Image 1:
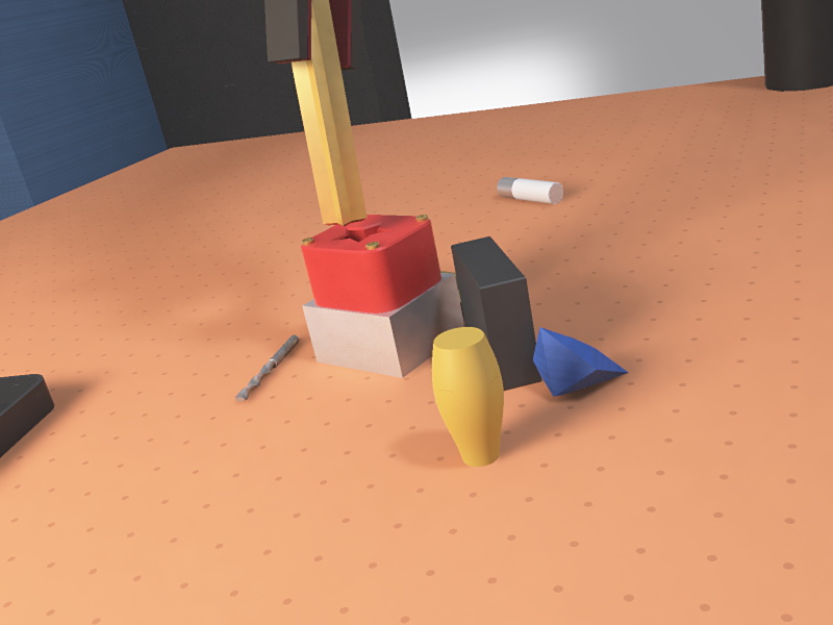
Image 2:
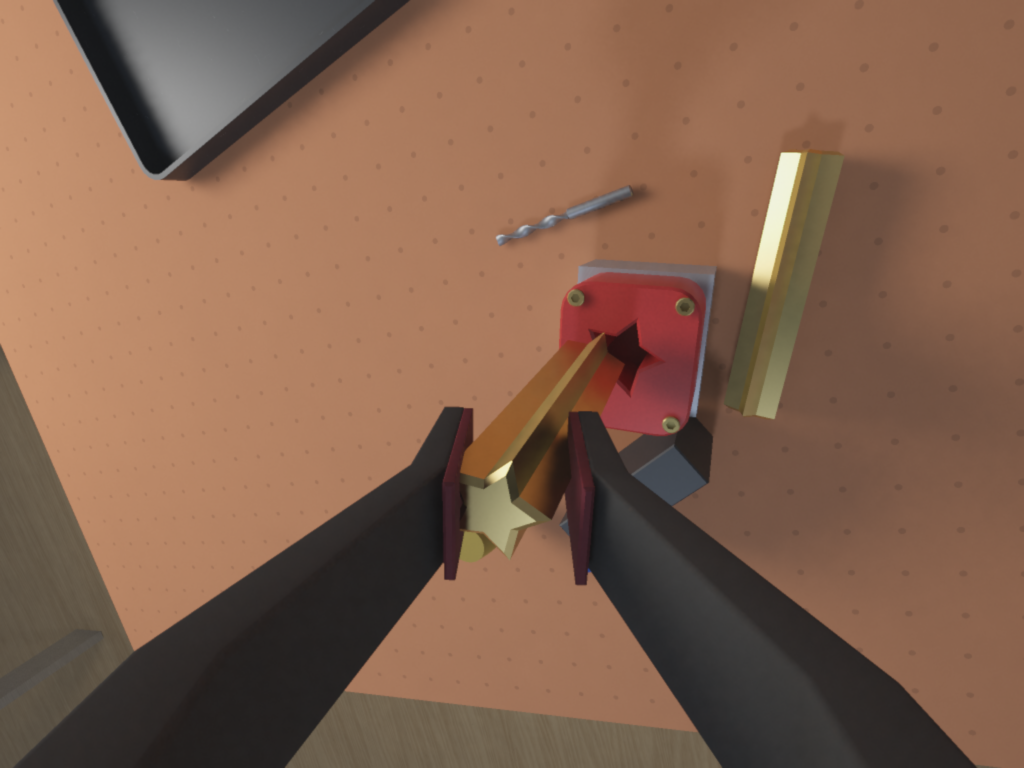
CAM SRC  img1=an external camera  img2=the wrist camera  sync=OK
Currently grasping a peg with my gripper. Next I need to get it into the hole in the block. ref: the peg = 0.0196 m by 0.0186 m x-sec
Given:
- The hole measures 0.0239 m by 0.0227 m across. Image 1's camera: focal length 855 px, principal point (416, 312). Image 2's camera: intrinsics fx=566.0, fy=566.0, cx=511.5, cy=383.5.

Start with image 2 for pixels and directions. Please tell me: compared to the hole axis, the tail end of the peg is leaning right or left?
Right
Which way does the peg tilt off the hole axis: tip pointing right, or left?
Left
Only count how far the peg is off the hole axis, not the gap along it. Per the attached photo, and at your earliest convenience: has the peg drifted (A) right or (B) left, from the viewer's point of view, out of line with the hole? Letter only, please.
B
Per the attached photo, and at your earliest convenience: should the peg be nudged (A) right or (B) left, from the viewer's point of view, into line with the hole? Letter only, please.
A
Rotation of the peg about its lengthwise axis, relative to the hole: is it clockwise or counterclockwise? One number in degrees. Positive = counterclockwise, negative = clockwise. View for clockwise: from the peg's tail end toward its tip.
-0.4
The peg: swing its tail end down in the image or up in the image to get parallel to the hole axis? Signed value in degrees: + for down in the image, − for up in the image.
-1.1
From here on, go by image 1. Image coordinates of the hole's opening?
(361, 232)
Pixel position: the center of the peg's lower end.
(346, 221)
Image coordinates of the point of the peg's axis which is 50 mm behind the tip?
(324, 106)
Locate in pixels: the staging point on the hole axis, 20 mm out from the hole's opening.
(352, 189)
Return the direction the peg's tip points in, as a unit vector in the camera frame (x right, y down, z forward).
[0.15, 0.92, 0.36]
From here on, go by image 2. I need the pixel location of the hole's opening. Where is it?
(621, 357)
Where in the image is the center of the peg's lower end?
(593, 359)
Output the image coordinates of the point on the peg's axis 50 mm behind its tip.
(555, 415)
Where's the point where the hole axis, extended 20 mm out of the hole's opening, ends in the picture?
(609, 373)
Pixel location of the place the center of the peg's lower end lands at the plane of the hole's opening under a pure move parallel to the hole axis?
(598, 353)
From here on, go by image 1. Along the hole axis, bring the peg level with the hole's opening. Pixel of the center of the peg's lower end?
(350, 238)
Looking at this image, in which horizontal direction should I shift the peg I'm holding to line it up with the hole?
To the right.
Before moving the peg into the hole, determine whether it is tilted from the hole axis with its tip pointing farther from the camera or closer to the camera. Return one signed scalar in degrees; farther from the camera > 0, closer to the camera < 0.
-1.0
